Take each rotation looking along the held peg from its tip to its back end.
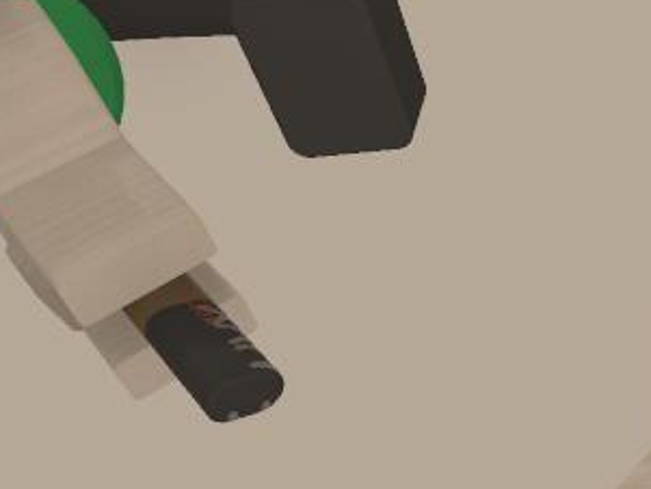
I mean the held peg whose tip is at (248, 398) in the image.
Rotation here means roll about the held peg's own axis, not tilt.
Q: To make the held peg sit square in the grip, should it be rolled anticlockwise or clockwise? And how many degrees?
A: Anticlockwise, 22 degrees
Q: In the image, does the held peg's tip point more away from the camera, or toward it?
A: Toward
